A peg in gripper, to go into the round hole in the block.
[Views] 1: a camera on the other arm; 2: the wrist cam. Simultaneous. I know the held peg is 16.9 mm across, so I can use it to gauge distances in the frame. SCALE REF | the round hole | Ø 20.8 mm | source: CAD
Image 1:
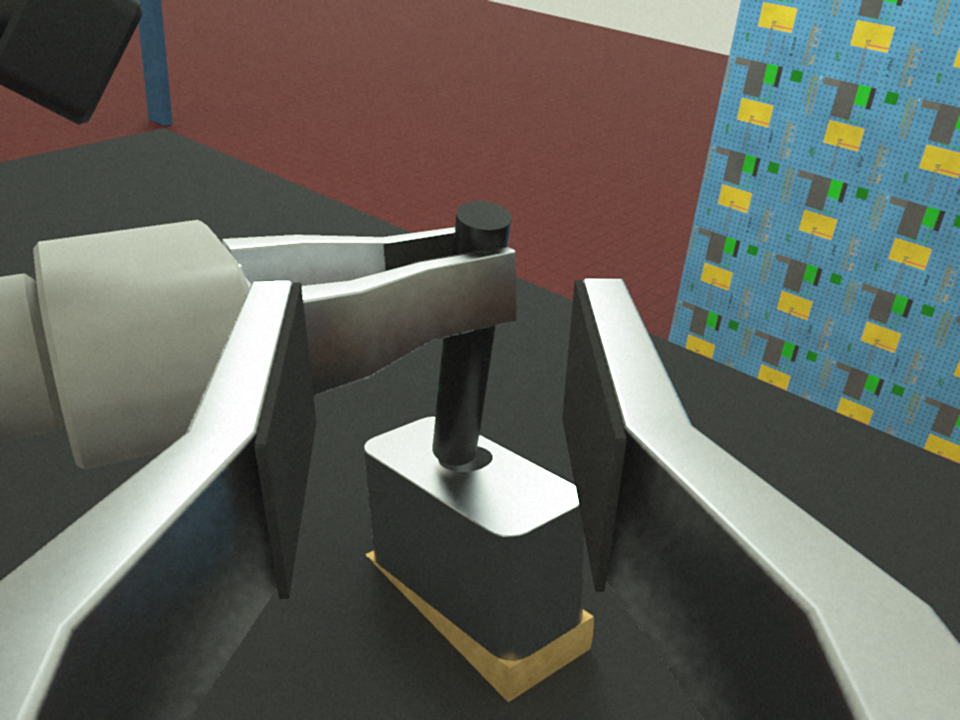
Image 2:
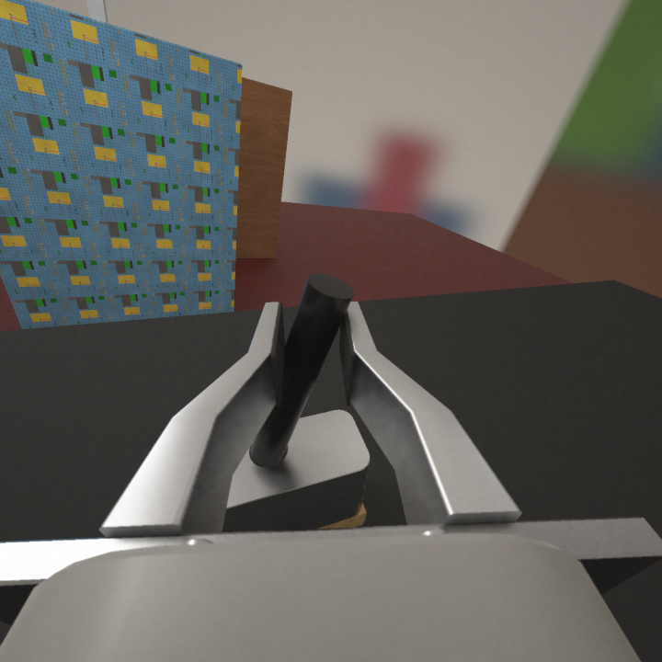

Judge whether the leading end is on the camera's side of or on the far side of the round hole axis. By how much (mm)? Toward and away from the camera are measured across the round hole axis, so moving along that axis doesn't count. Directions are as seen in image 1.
Camera's side, 1.6 mm
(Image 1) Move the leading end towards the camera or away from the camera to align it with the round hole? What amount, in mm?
Away, 1.6 mm
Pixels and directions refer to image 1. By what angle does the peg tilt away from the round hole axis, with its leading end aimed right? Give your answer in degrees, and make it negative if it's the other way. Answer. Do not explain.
-7
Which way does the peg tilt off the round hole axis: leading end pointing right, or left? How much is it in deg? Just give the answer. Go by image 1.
Left, 7°
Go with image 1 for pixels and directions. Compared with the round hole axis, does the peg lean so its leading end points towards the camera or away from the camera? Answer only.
Away
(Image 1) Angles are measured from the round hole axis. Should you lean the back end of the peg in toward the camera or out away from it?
away
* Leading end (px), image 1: (454,449)
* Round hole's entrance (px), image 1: (465,458)
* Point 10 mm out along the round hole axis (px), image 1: (464,434)
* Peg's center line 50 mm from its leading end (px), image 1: (467,344)
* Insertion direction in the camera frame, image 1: [0.04, 0.92, 0.39]
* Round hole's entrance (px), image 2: (268,449)
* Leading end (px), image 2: (267,451)
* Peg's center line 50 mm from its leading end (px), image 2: (292,384)
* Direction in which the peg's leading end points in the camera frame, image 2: [-0.32, 0.79, 0.53]
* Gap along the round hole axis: 4.8 mm
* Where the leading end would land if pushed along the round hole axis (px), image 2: (267,456)
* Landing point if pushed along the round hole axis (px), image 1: (455,460)
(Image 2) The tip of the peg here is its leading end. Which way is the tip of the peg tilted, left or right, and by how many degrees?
Left, 17 degrees
